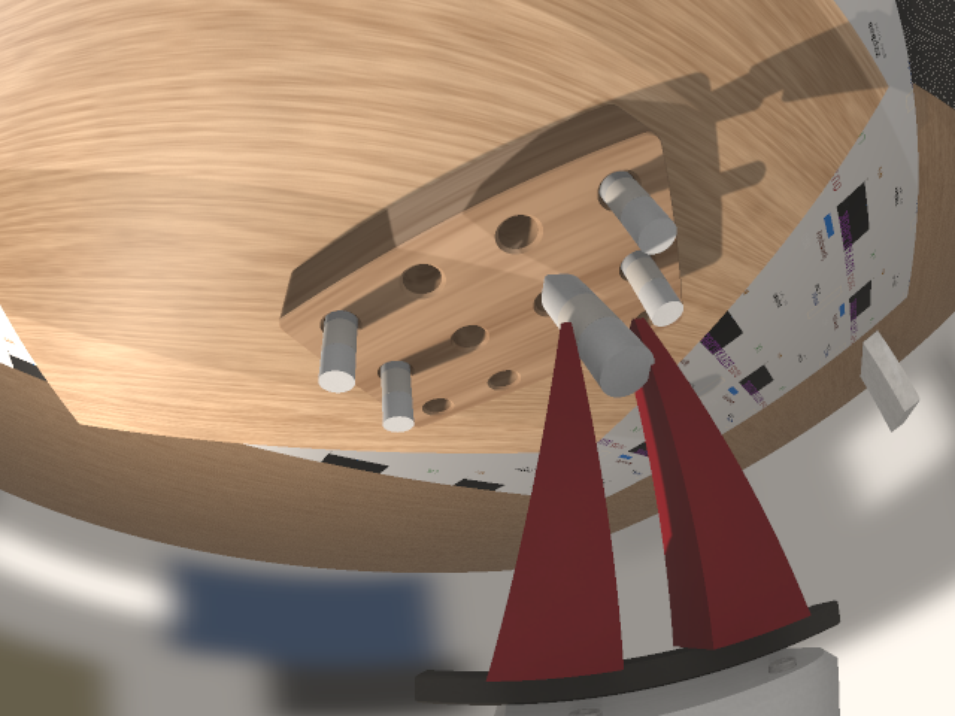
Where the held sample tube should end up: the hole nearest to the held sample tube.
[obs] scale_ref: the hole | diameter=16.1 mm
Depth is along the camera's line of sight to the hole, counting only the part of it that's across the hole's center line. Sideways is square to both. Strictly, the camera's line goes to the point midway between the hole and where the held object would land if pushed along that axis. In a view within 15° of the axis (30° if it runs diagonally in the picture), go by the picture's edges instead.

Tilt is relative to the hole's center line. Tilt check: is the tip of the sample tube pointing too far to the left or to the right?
left

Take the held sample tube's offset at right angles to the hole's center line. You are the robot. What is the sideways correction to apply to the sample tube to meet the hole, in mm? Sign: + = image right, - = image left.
-4 mm

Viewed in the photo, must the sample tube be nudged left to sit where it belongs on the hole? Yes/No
Yes

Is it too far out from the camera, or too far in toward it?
Too far out from the camera, 4 mm.

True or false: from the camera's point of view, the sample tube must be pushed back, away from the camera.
False

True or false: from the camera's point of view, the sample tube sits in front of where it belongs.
False

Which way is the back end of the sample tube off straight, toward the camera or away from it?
Toward the camera, by 15.1°.

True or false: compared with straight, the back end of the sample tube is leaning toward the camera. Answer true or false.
true

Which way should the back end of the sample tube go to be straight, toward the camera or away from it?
Away from the camera, by 15.1°.
